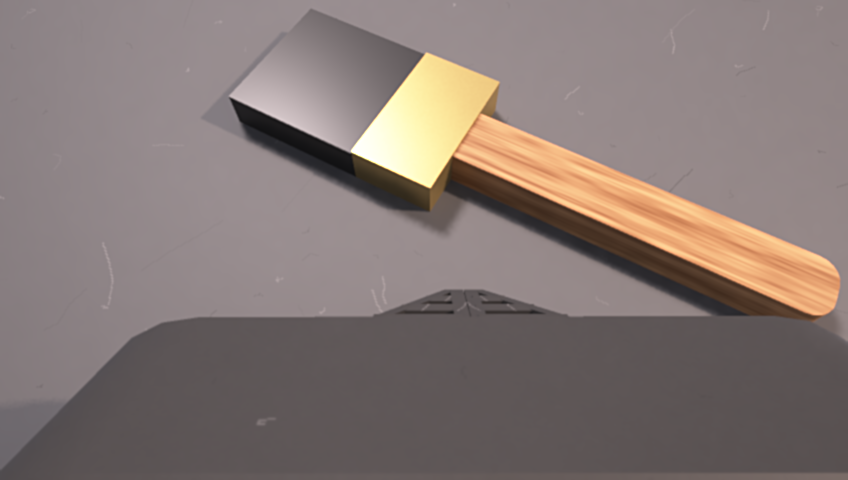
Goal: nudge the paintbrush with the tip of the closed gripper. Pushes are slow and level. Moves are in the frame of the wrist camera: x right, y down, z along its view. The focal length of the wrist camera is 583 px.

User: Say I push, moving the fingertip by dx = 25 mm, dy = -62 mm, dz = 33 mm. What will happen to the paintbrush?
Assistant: It slides, and turns counterclockwise by about 30° (seen from above).

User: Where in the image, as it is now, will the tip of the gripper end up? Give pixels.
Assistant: [533, 99]

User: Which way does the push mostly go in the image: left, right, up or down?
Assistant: up

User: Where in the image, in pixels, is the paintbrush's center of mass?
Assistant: [465, 146]
